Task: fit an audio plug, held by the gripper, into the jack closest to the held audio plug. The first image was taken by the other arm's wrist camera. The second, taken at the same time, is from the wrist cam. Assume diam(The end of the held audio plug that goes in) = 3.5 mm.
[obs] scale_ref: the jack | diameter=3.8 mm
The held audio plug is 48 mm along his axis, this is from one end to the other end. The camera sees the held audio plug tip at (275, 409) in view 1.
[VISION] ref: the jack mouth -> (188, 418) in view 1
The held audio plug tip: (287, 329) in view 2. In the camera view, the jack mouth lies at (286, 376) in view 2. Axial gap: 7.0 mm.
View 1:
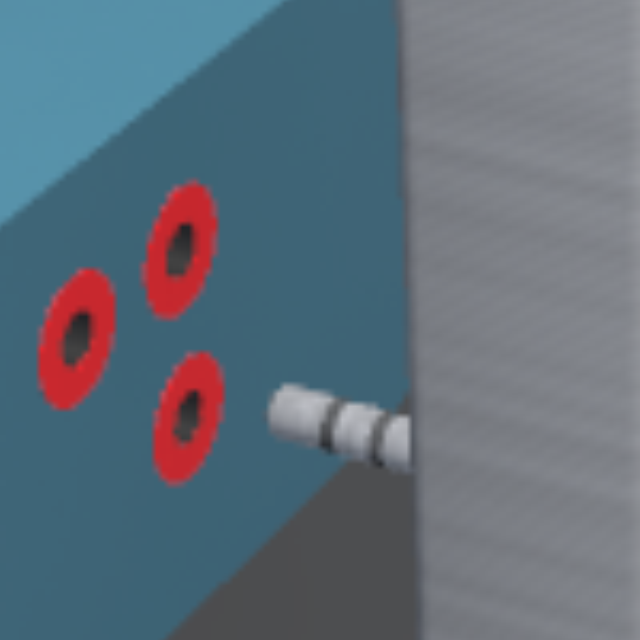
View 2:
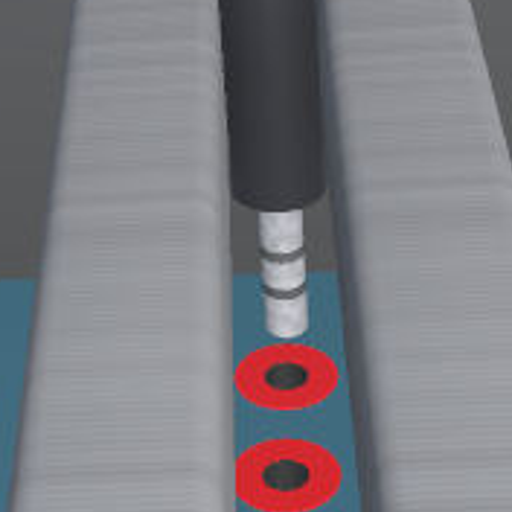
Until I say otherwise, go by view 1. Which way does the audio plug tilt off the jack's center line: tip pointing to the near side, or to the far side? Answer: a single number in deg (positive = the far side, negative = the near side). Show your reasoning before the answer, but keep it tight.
If it were straight, the audio plug would be seen about 64° from end-on
It's seen about 64° from end-on
Its tail end leans 64 - 64 = 0°
Final answer: 0
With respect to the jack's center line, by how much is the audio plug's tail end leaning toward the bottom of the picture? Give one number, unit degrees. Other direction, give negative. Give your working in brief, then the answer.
Tip at (275, 409)
10 mm back along its center line: (412, 446)
If it were straight, that would be at (412, 446)
The difference has a component of 0.0 px toward the bottom of the picture
At about 15.78 px/mm, that's 0.0 / 15.78 = 0.0 mm
Its tail end leans asin(0.0 / 10) = 0° that way
Final answer: 0
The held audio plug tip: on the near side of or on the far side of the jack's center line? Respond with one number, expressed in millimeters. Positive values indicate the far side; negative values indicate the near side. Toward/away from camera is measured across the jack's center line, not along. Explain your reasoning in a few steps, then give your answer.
View 1: tip at (275, 409), jack at (188, 418)
View 2: tip at (287, 329), jack at (286, 376)
Let g be the gap along the axis, d the offset away from view 1's camera, and s the offset downward in view 1
s ≈ -2.1 mm
In view 1 it looks 5.3 mm out along the axis: 0.89 g + 0.45 d = 5.3
In view 2 it looks 0.3 mm across the axis (right is positive): -0.79 d + 0.61 s = 0.3
Solving: g = 7.0 mm, d = -2.0 mm
Final answer: -2.0
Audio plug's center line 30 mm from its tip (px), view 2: (267, 8)
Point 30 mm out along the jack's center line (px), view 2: (267, 69)
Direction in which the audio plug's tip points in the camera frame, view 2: [0.08, 0.91, 0.40]
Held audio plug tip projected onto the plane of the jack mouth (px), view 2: (291, 397)
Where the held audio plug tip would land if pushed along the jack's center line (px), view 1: (183, 384)
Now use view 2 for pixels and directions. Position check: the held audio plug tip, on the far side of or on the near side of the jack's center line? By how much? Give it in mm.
Near side, 2.9 mm
